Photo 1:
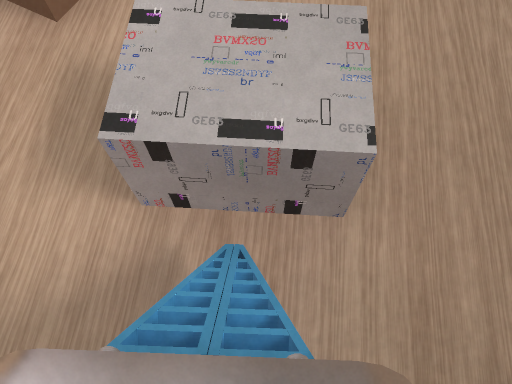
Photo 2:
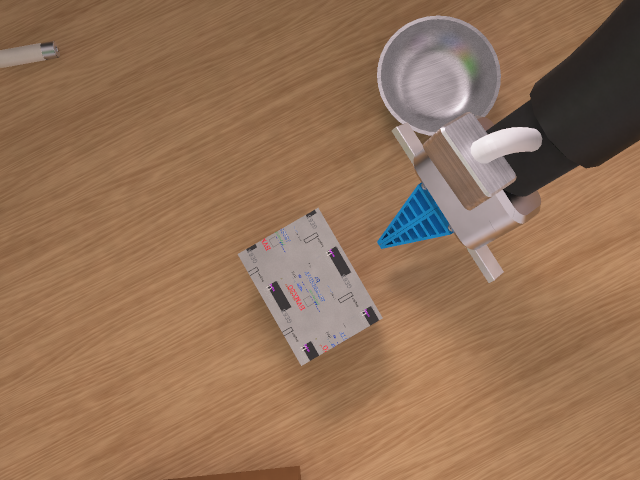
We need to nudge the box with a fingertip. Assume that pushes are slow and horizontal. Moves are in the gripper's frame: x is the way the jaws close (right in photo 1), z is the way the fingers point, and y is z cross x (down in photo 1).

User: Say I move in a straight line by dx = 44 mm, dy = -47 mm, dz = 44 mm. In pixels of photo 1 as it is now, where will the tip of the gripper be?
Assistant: (345, 116)

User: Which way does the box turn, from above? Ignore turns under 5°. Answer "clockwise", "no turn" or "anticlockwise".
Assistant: anticlockwise

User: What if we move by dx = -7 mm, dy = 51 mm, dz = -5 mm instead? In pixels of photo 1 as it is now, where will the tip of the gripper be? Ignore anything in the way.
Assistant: (215, 379)

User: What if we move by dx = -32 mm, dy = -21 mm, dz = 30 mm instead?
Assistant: (164, 177)
